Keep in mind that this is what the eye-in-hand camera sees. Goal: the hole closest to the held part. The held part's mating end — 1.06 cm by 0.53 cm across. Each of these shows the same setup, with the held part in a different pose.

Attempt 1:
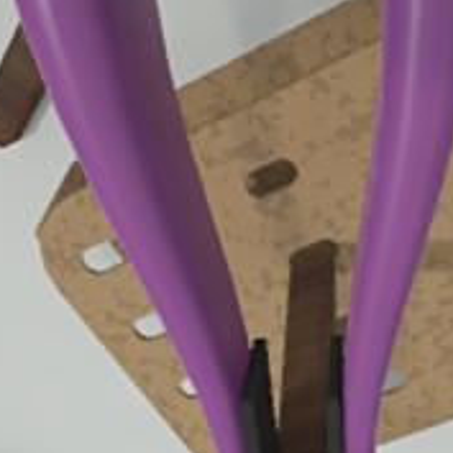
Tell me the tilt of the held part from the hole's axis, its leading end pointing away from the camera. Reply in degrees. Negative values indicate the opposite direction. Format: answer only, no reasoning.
0

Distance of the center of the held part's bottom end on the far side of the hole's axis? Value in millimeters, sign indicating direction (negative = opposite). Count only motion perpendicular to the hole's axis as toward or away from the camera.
+0.2
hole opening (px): [314, 257]

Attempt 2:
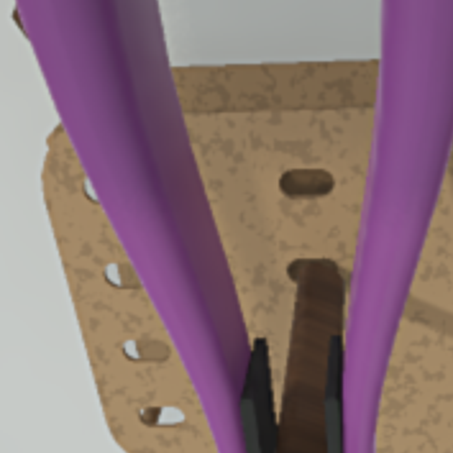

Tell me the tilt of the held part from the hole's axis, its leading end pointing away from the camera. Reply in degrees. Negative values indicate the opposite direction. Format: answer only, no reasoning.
-1

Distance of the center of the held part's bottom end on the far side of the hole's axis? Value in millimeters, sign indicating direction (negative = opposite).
-0.4
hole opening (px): [313, 271]

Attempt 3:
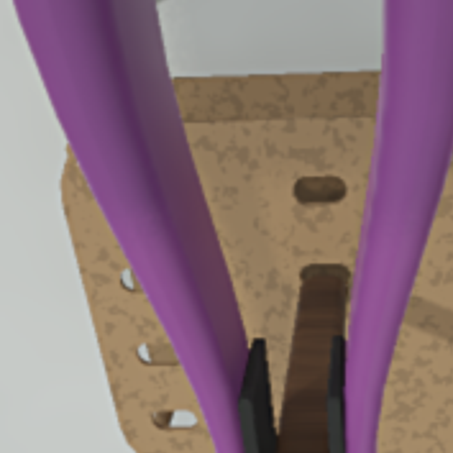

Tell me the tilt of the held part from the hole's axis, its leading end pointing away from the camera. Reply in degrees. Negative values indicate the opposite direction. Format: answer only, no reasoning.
0

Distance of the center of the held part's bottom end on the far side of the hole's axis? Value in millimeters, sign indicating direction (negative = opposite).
0.0
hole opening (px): [325, 276]
